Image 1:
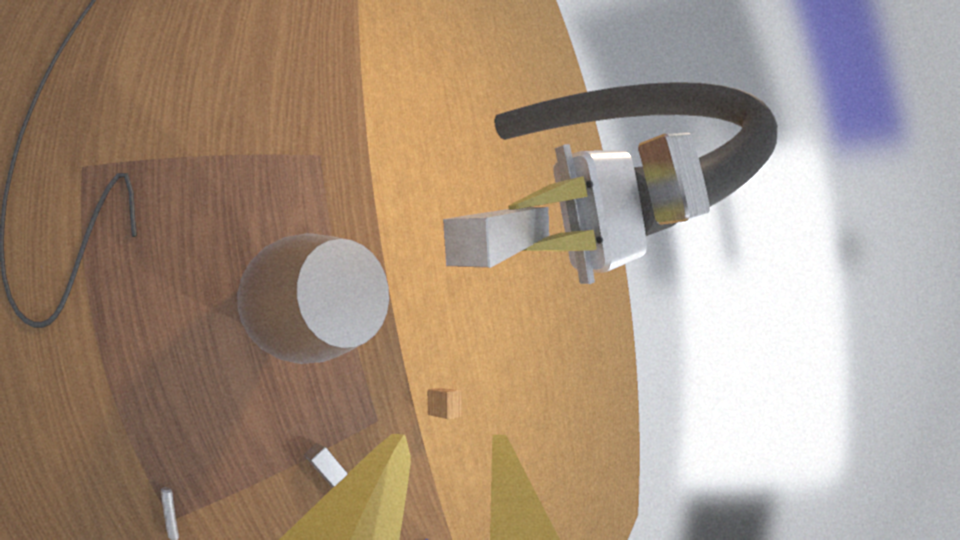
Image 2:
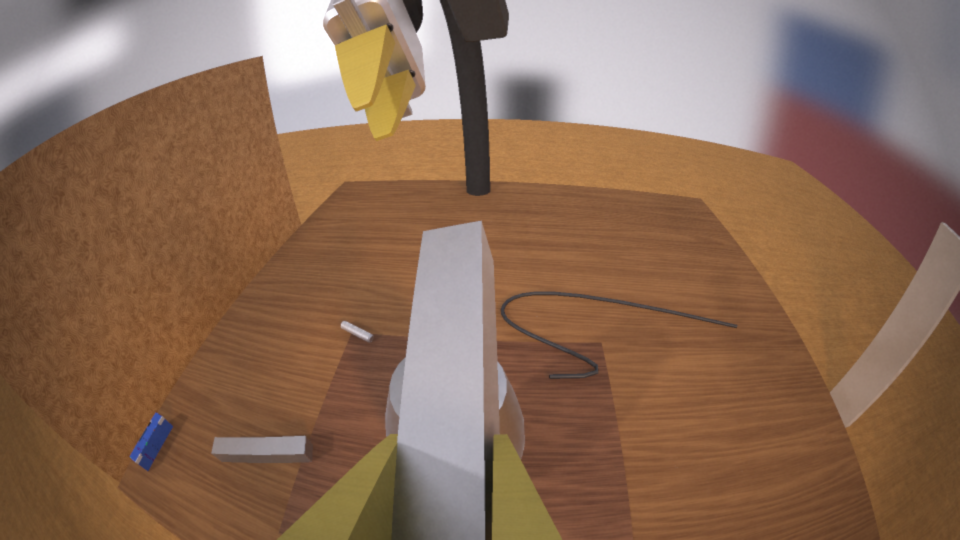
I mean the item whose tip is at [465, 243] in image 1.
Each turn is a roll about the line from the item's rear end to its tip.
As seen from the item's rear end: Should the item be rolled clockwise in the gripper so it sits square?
yes

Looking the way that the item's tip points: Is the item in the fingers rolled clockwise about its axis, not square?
no
